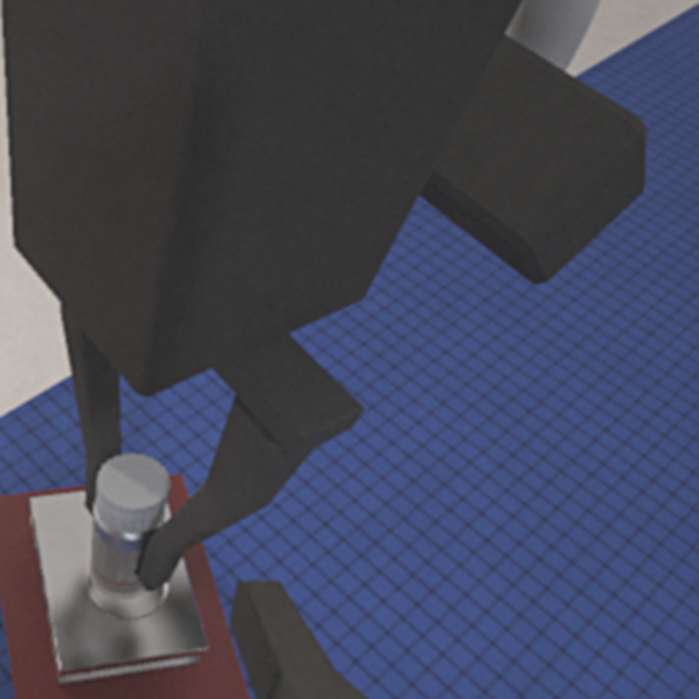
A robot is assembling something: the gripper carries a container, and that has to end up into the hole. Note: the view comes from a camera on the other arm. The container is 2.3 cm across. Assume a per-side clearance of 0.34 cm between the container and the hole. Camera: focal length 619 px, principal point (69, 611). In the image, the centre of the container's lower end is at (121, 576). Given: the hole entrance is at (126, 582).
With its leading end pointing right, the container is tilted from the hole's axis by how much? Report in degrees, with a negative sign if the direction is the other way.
3.2
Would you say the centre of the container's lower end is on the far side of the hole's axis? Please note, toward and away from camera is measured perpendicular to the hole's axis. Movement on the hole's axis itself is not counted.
No
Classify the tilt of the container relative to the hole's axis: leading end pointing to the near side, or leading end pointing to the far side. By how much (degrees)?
Near side, 4.6°
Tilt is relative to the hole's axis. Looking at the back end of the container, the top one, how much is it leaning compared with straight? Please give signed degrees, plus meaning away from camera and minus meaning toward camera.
+4.6°
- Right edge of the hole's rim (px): (164, 591)
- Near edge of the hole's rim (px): (118, 616)
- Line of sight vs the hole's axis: 28.3°
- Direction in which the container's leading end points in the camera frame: [0.00, 0.50, 0.87]
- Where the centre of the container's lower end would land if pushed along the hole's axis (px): (118, 586)
